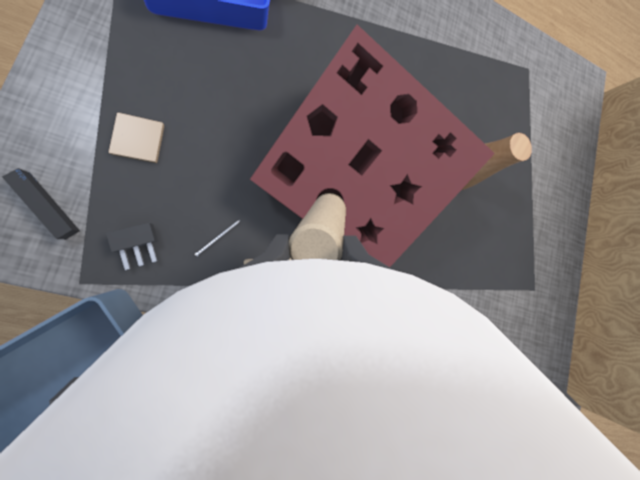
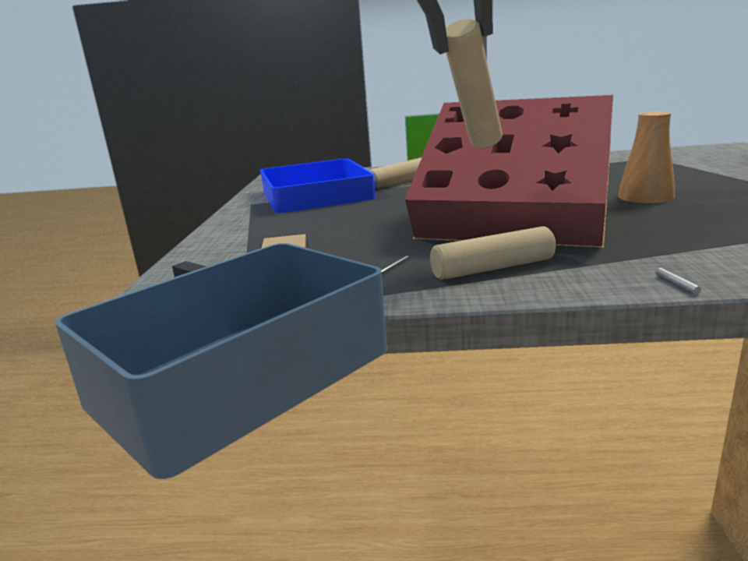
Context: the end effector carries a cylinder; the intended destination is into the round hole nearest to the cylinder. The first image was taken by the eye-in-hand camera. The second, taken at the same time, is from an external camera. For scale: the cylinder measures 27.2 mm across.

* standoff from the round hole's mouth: 42 mm
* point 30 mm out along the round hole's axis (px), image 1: x=331, y=208
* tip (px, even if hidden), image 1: x=329, y=209
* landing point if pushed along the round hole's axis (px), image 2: x=490, y=179
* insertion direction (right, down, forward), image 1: [0.00, -0.29, 0.96]
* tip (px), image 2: x=486, y=139
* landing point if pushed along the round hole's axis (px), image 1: x=327, y=200

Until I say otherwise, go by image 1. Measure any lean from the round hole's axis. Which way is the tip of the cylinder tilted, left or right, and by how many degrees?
Right, 6.8 degrees

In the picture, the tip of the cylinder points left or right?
right
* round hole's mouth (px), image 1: x=330, y=201

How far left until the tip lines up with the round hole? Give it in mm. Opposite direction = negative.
-2
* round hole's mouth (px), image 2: x=493, y=179
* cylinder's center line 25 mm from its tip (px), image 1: x=326, y=216
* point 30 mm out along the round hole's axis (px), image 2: x=490, y=151
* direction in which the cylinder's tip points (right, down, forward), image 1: [0.12, -0.28, 0.95]
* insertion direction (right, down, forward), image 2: [0.23, 0.67, 0.71]
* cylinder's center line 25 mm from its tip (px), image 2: x=480, y=114
